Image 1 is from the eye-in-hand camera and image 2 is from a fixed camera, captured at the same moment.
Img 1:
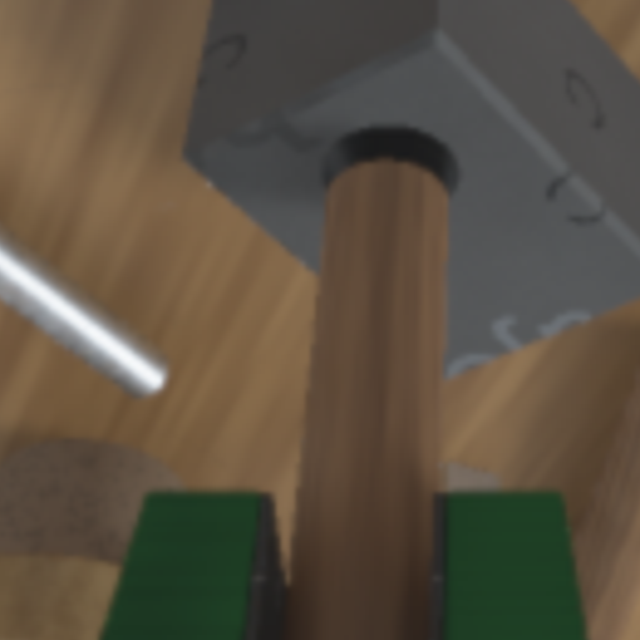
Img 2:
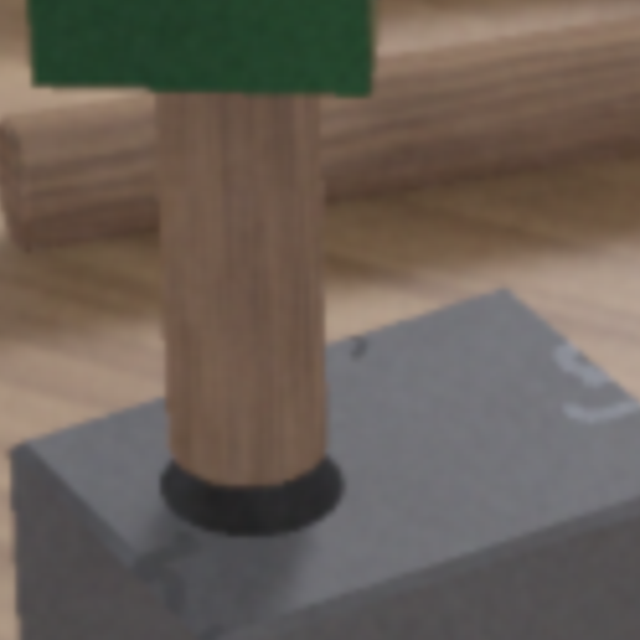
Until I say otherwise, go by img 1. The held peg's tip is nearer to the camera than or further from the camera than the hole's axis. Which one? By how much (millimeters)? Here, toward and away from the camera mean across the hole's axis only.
0.2 mm nearer
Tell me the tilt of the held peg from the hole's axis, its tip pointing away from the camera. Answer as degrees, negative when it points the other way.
0
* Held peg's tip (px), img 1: [387, 197]
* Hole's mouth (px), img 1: [390, 173]
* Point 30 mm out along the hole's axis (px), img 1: [371, 473]
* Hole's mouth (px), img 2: [252, 485]
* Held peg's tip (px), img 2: [247, 448]
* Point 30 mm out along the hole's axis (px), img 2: [239, 101]
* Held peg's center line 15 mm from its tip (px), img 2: [241, 258]
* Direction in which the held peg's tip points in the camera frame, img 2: [0.09, 0.90, 0.42]
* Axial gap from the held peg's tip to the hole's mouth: 3.0 mm
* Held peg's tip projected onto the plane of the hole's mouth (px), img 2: [249, 485]
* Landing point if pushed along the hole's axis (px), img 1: [389, 172]
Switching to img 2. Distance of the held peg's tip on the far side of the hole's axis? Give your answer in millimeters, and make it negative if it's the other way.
-0.1
